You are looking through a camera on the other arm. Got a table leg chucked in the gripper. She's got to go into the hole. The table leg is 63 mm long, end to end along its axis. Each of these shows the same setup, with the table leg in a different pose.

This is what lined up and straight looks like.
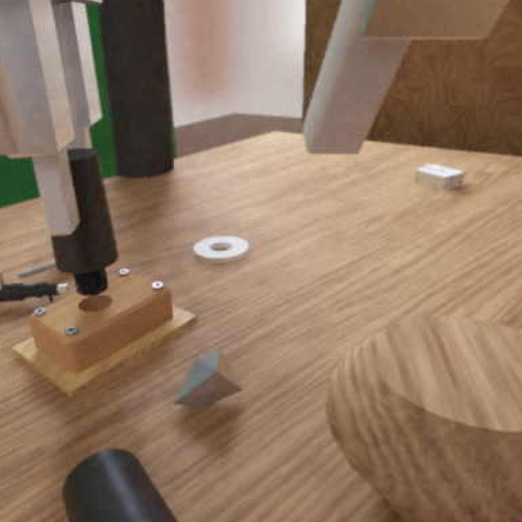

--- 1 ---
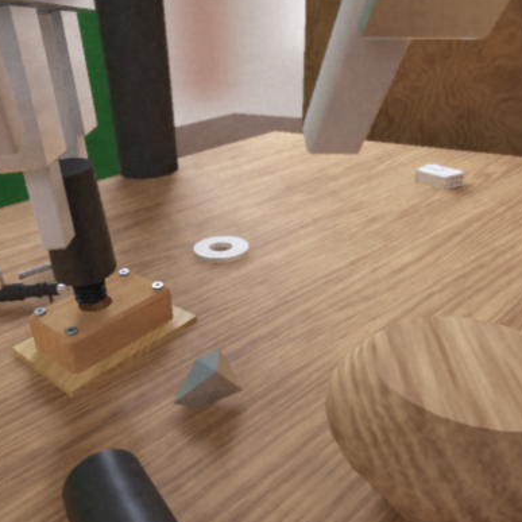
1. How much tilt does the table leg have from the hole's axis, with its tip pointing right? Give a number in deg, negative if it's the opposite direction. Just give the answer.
2
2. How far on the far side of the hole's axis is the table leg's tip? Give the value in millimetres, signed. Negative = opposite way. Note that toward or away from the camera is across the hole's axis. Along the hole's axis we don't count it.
-2.1
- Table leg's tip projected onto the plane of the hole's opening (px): (93, 305)
